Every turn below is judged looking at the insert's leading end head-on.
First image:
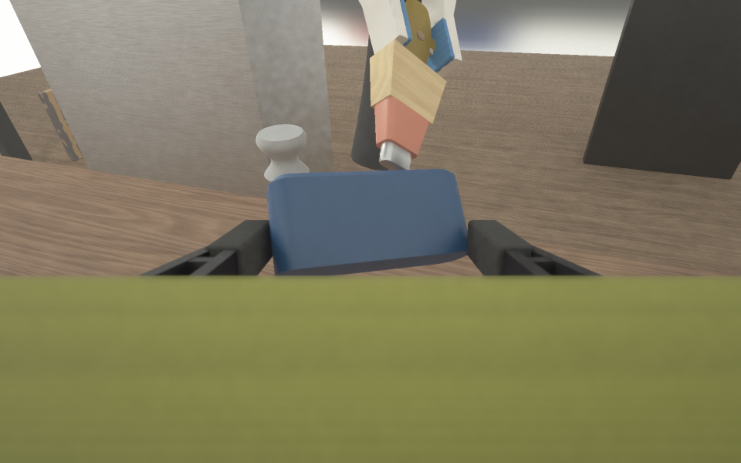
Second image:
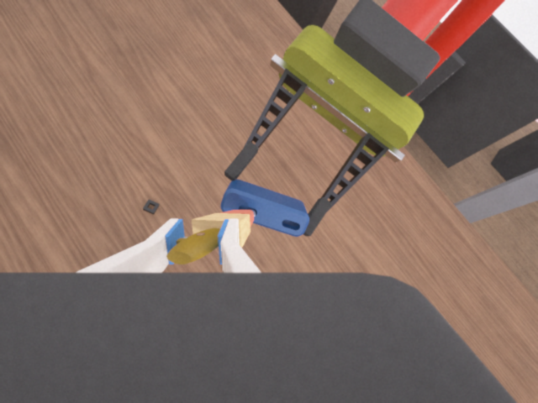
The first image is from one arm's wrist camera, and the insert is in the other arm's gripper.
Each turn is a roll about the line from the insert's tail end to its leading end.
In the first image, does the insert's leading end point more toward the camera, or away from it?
Toward
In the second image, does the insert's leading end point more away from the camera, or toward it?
Away
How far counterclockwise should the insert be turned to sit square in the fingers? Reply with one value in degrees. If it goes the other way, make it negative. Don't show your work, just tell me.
2.8
